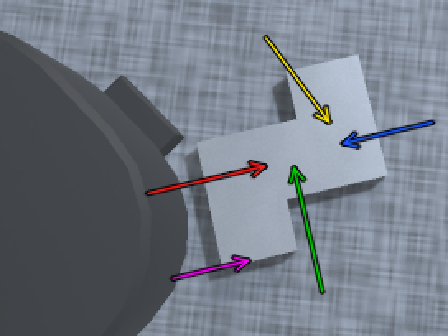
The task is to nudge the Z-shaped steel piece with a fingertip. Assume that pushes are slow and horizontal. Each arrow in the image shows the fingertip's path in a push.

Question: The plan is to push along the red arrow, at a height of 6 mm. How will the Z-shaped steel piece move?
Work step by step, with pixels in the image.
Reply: The push goes from (147, 193) to (264, 166).
In the image, it goes mostly right.
The center of mass is at (292, 159).
The push's line passes through the center of mass.
Pushing right, through the center of mass, slides it with almost no turn.
Answer: It slides along with almost no turn.
